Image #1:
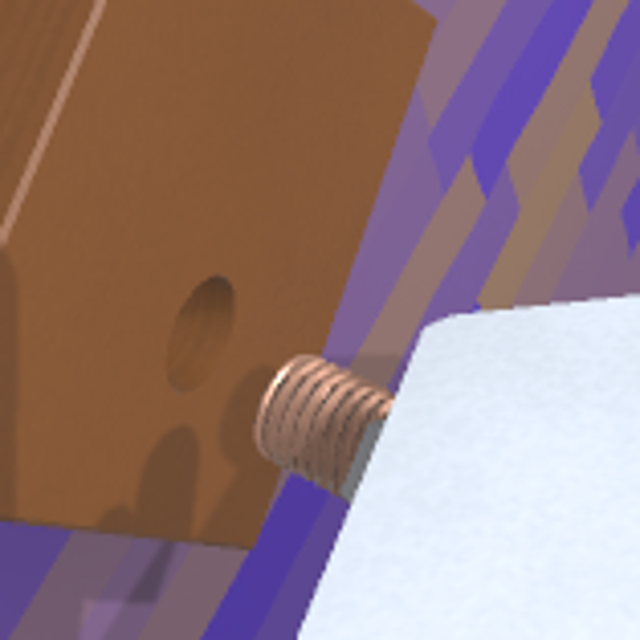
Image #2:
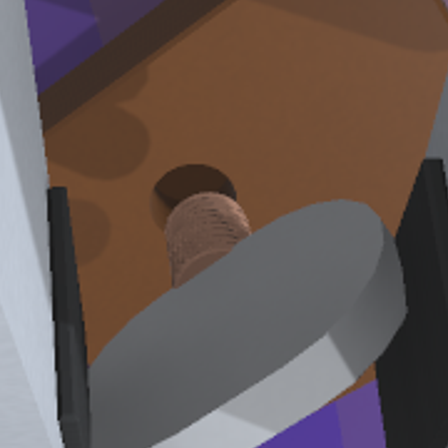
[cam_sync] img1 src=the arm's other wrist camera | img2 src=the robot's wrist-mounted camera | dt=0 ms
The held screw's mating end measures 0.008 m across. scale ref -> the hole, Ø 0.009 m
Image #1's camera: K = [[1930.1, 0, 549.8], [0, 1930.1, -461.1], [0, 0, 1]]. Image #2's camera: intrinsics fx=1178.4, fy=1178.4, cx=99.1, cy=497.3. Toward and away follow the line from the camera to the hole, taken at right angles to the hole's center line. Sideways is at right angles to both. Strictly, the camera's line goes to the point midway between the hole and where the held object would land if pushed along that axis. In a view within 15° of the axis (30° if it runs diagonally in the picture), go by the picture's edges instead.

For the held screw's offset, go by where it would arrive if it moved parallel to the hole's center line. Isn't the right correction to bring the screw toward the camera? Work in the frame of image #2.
No
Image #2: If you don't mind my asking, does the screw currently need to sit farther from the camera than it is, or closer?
farther
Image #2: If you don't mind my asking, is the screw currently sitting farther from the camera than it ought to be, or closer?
closer
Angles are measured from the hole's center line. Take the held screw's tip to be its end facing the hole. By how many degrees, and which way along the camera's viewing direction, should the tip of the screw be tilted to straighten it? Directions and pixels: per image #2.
6° toward the camera
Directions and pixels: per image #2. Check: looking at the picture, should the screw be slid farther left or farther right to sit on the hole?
Farther left
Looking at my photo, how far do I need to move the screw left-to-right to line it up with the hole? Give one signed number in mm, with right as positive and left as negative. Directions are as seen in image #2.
-1.1 mm
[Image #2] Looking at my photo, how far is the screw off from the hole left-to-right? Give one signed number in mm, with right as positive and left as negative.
+1.1 mm
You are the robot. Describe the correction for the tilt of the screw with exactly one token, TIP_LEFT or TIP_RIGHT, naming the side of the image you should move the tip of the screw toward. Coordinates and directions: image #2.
TIP_RIGHT
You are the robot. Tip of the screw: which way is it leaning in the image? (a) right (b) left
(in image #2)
b
